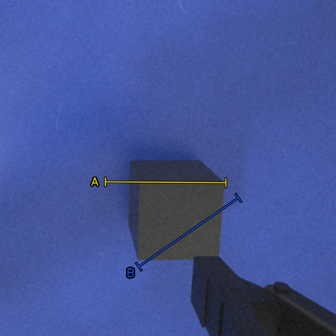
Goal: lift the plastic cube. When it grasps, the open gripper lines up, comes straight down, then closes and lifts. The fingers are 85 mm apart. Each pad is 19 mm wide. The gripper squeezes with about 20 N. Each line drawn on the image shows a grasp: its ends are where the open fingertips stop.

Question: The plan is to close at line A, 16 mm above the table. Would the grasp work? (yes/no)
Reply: yes
